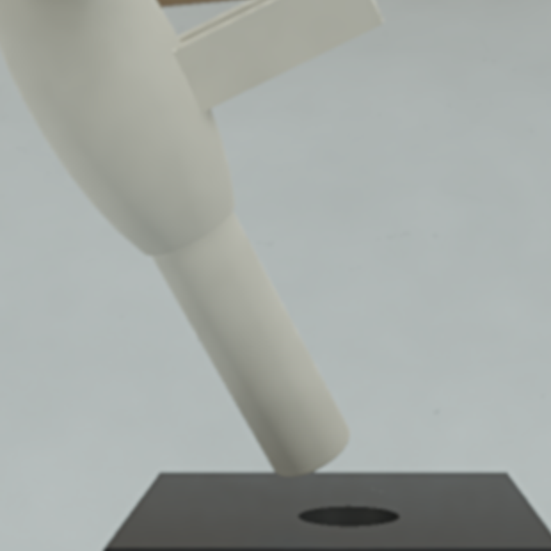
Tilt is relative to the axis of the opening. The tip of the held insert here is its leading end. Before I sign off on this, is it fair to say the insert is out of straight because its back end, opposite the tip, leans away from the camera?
No

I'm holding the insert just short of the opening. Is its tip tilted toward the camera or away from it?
Away from the camera.

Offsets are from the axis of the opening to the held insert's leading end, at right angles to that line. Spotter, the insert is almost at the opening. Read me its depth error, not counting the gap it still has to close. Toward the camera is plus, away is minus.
-2.3 mm

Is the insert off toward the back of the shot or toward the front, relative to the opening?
Toward the back

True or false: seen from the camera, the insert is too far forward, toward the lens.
False

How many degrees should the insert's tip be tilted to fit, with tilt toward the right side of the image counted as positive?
-25.3°

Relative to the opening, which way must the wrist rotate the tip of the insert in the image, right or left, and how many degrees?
Left, 25.3 degrees

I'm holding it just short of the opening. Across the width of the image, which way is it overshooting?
To the left.
